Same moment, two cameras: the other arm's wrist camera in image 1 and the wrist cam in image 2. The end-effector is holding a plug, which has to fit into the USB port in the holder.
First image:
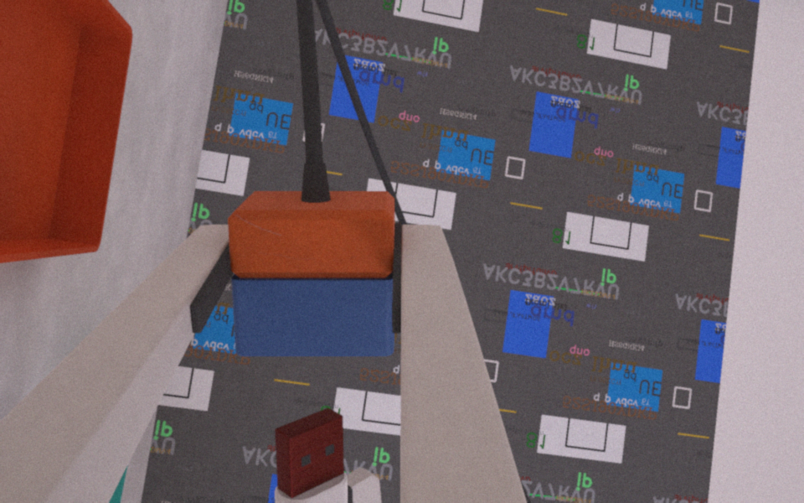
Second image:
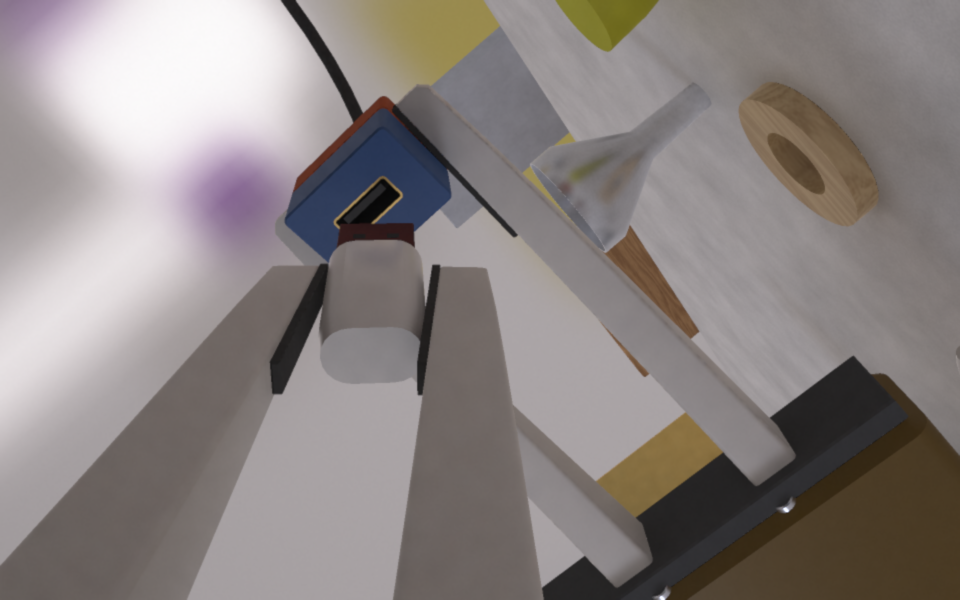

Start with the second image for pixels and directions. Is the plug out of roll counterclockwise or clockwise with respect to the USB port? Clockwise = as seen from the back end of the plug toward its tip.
Clockwise

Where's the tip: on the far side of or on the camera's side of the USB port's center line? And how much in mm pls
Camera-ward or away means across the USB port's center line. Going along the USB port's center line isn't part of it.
Camera's side, 1.4 mm

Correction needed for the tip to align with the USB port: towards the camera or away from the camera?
Away

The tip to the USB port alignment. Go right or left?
Left

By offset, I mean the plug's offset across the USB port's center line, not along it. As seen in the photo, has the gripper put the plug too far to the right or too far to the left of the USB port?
It has put it too far to the right.
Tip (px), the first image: (309, 421)
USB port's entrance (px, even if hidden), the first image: (319, 336)
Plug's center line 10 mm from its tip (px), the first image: (311, 471)
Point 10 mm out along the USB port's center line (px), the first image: (321, 389)
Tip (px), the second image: (377, 235)
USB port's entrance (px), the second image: (368, 208)
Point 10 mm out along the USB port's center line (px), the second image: (366, 229)
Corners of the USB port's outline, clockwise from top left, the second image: (334, 222), (382, 177), (401, 195), (353, 239)
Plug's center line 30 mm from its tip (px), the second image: (373, 319)
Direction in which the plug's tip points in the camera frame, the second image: [-0.09, -0.43, 0.90]
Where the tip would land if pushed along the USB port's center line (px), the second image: (378, 202)
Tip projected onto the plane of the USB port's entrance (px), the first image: (306, 337)

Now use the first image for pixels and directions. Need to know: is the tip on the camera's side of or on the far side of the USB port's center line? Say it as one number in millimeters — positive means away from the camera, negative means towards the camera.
-0.2

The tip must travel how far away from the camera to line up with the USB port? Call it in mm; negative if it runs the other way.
0.2
